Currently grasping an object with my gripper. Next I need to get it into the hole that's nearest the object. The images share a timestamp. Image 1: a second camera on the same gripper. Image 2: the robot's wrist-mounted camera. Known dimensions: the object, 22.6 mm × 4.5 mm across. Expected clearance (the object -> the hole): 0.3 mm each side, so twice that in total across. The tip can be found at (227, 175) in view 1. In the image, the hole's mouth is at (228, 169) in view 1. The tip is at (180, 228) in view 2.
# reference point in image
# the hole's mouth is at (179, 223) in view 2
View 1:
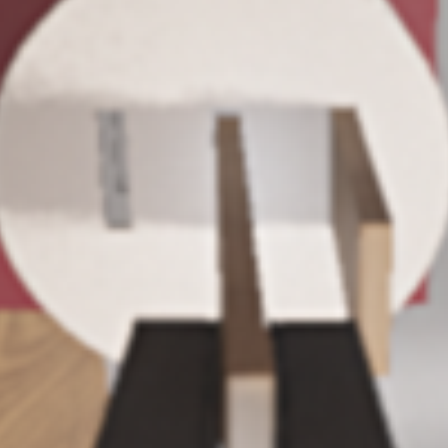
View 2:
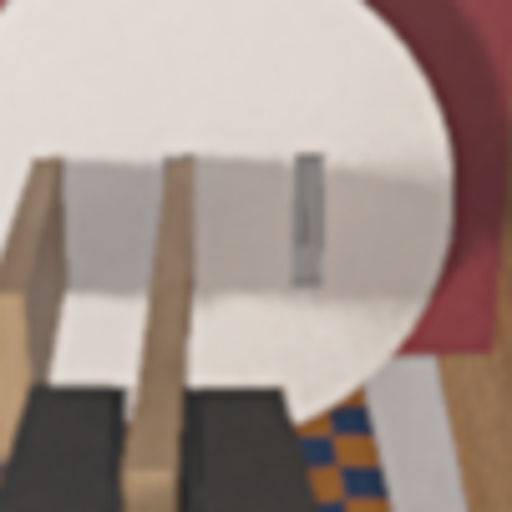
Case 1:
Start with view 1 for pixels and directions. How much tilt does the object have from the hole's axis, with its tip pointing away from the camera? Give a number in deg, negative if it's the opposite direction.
1
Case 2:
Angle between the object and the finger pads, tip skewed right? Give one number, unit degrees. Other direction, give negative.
-3
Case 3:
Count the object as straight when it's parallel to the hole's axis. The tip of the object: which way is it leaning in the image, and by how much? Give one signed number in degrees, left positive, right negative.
3°
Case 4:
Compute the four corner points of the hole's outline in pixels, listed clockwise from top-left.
(212, 107), (241, 106), (244, 229), (216, 230)
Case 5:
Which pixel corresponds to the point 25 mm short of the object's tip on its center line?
(231, 228)
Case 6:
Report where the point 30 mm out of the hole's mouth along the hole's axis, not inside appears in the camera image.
(225, 234)
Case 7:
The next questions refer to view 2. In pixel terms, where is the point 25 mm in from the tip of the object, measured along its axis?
(174, 291)
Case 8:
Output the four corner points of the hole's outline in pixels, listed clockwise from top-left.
(161, 153), (194, 153), (195, 291), (164, 292)
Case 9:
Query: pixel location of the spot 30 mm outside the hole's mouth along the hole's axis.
(181, 298)
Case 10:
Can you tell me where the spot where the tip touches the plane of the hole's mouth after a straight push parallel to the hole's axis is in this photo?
(180, 222)
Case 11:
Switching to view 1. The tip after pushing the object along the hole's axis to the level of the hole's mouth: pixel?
(227, 170)
